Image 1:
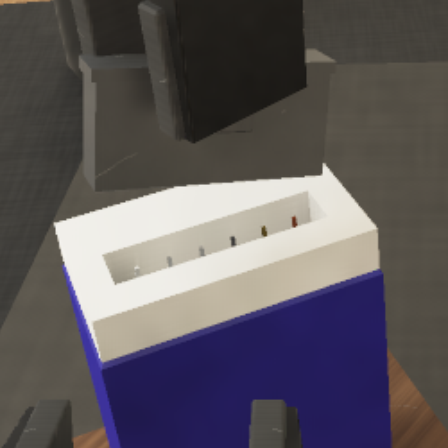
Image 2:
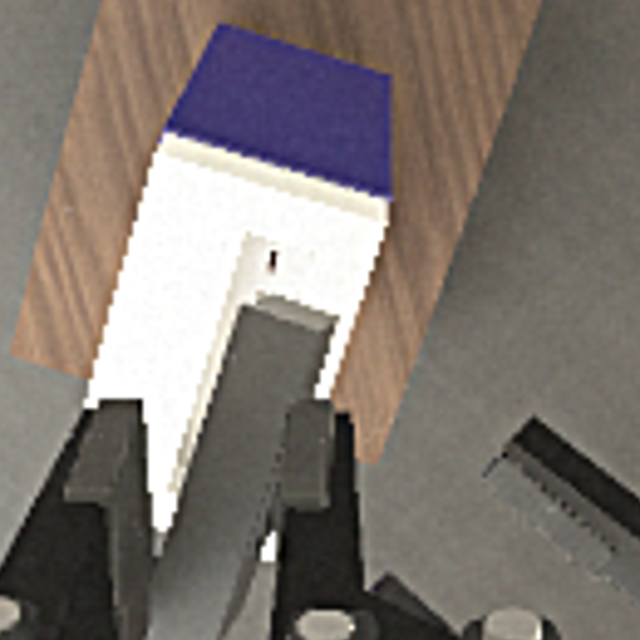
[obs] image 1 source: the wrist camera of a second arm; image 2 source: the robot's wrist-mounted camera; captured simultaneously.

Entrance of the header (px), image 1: [215, 235]
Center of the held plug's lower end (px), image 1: [205, 175]
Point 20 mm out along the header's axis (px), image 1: [201, 141]
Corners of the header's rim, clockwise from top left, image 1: [101, 254], [307, 190], [328, 216], [114, 285]
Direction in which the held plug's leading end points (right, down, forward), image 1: [-0.07, 0.95, 0.31]
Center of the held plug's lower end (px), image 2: [258, 454]
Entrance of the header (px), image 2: [237, 377]
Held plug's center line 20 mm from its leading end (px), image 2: [223, 490]
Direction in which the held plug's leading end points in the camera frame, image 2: [0.10, 0.06, 0.99]
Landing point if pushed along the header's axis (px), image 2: [268, 395]
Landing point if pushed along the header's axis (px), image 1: [217, 252]
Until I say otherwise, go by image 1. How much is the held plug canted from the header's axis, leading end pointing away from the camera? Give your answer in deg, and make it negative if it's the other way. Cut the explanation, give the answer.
-14
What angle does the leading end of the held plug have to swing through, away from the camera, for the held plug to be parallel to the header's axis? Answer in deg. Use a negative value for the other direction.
14
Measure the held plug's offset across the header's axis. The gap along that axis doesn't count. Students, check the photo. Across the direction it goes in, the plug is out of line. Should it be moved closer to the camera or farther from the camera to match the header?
Farther
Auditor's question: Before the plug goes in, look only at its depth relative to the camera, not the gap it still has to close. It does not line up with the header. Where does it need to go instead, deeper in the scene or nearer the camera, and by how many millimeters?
Deeper in the scene, 5 mm
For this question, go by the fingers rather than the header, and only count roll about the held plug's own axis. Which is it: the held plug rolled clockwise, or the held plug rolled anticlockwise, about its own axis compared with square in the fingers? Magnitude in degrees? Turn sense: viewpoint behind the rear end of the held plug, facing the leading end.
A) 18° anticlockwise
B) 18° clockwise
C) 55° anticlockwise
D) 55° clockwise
B
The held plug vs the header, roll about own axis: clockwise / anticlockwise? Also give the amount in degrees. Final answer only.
0°
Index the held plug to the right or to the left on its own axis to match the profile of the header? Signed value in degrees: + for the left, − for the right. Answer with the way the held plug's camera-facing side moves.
0
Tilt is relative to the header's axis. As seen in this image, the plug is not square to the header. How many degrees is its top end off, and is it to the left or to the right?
11 degrees, to the right
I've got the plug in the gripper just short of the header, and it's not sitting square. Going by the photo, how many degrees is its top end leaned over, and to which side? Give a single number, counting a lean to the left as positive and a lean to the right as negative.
-11°
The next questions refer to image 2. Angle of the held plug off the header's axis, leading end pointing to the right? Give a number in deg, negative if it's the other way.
9
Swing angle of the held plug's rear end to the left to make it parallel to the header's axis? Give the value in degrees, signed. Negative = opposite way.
-9
